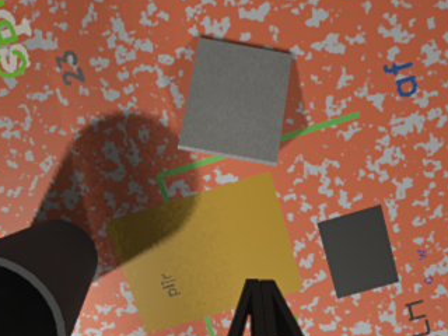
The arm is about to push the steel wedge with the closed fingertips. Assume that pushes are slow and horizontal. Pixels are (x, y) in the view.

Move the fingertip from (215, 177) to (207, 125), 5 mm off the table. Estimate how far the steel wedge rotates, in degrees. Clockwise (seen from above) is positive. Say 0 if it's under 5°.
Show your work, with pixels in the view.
In the view, it goes mostly up.
The center of mass is at (233, 115).
The push's line passes left of the center of mass.
Pushing up, left of the center of mass, turns it clockwise.
Answer: 17
